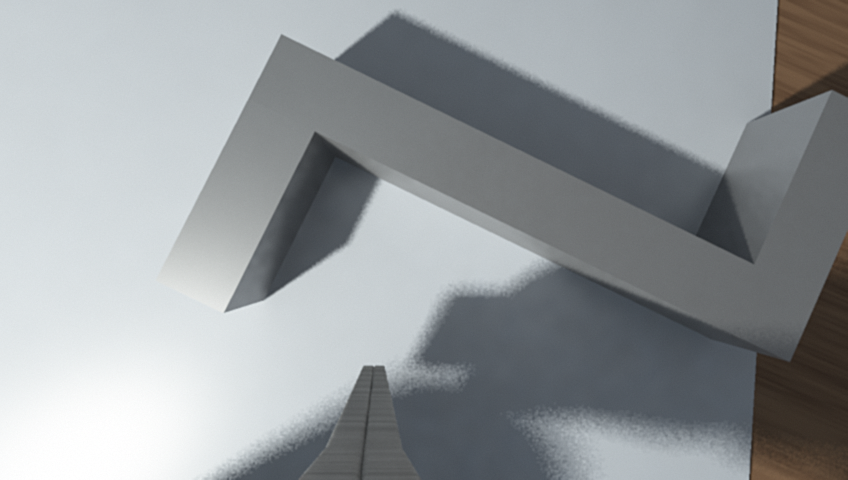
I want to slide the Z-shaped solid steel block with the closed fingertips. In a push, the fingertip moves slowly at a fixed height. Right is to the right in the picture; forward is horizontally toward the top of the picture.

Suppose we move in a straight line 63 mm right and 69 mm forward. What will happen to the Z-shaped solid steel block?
It slides along with almost no turn.
